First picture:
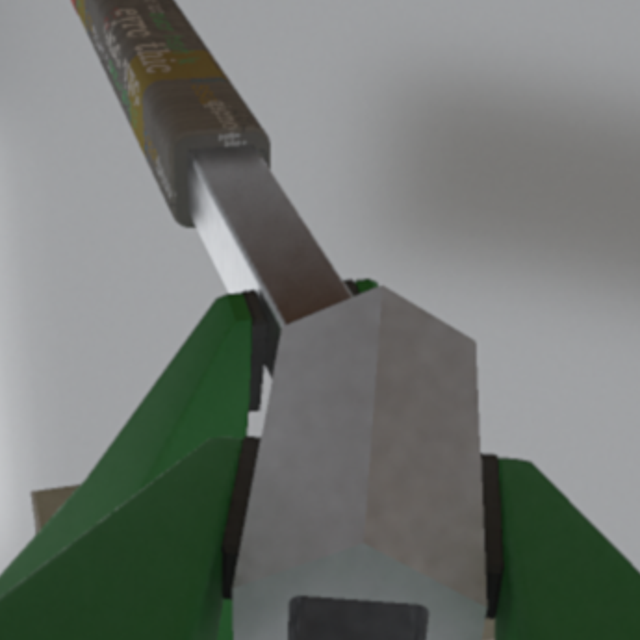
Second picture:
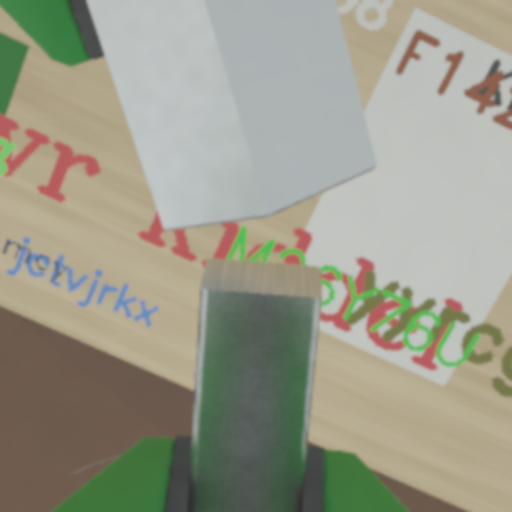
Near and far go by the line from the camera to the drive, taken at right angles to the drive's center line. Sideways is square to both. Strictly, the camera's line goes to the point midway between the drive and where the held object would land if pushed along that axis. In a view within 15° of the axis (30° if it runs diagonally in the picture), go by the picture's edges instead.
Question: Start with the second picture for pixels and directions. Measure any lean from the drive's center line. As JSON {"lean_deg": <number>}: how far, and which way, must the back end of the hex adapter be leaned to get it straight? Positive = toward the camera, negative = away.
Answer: {"lean_deg": -3}

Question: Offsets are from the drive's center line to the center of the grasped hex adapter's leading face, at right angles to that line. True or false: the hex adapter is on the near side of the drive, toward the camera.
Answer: False

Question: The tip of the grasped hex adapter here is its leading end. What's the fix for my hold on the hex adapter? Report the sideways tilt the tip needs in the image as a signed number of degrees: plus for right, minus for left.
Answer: -21°
